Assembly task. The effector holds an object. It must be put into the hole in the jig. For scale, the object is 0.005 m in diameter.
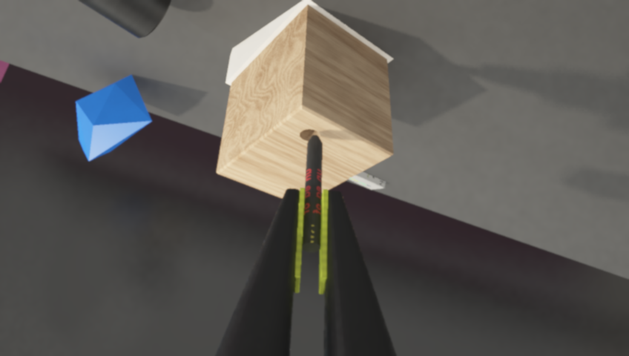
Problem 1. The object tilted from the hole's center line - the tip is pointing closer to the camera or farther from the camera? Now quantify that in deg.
9.8° farther

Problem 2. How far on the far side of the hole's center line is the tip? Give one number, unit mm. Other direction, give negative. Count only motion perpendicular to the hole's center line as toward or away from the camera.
-2

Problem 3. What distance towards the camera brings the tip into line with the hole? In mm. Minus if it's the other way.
-2

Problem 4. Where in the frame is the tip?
[315, 137]

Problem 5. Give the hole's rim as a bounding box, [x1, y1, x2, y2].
[299, 129, 320, 141]

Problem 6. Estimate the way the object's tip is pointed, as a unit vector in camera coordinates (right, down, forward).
[0.03, -0.77, 0.64]

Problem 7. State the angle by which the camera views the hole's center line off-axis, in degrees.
54.5

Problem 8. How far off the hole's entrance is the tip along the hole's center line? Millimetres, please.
2 mm

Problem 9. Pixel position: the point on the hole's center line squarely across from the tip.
[309, 140]

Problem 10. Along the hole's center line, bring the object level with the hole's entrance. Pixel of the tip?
[315, 132]
